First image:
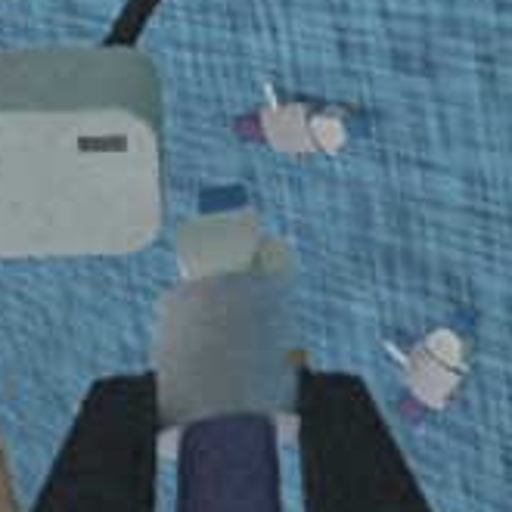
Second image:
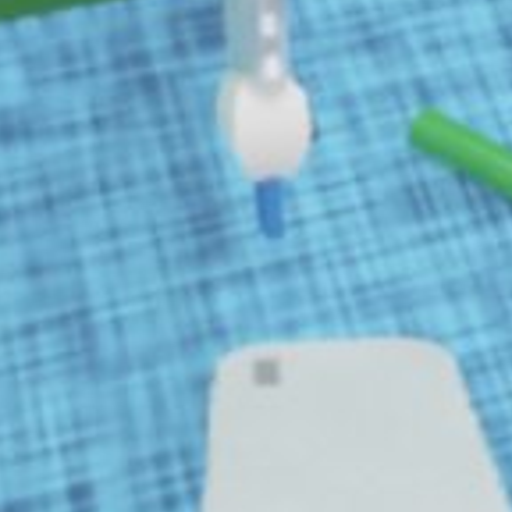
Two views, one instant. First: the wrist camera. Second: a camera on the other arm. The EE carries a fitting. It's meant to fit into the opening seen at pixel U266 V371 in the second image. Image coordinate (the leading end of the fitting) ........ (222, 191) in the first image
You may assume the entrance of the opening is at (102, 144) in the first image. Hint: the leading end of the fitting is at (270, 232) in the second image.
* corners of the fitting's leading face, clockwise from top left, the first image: (199, 189), (243, 181), (246, 193), (202, 201)
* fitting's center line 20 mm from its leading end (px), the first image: (224, 305)
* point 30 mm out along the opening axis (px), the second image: (252, 66)
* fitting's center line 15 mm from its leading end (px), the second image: (260, 95)
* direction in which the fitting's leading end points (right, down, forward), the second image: [0.05, 0.96, 0.27]
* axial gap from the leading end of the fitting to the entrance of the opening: 9.2 mm
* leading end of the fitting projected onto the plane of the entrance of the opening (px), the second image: (274, 313)
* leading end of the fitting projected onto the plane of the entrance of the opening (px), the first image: (220, 146)
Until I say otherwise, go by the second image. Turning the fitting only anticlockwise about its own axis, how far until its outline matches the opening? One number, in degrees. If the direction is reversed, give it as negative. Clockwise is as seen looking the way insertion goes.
-12
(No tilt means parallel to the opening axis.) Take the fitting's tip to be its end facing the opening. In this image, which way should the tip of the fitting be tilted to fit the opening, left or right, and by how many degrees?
Left, 2 degrees
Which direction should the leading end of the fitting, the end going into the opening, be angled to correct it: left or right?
left
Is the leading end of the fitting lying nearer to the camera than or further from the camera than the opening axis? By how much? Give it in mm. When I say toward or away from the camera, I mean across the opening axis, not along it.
15.2 mm further
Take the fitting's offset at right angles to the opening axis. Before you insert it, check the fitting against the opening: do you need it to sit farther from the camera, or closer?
Closer
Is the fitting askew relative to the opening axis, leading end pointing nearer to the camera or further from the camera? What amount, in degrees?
1° further
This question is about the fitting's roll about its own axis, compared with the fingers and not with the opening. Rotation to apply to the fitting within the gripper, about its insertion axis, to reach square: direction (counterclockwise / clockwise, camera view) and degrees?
clockwise, 12°
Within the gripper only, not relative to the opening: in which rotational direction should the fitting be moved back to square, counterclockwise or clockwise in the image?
Clockwise
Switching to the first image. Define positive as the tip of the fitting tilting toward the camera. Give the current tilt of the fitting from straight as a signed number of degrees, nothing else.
-2
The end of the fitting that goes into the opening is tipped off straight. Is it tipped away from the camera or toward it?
away
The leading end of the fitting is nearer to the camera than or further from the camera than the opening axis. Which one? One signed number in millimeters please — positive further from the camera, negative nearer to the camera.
0.1
